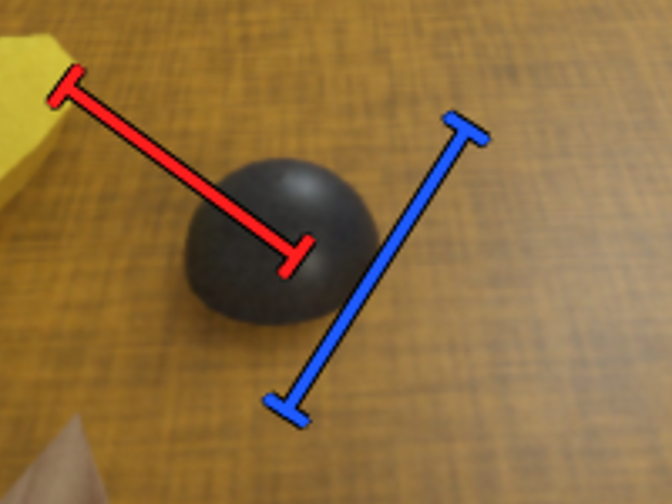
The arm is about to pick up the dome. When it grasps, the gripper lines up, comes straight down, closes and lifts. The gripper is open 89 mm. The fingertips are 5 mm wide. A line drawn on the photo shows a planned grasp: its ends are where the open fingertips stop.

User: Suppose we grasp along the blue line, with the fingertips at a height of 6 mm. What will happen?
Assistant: The fingers miss it, and close on air.
